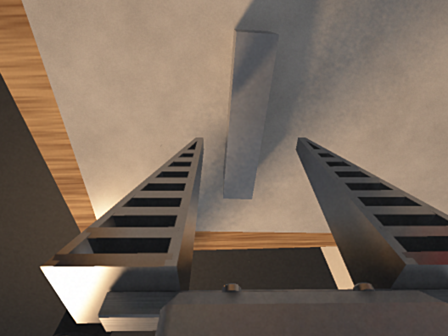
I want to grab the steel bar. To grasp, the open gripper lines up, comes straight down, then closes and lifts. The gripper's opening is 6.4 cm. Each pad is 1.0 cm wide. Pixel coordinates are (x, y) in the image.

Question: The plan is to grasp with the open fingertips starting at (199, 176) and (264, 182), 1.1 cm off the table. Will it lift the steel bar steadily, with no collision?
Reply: No.
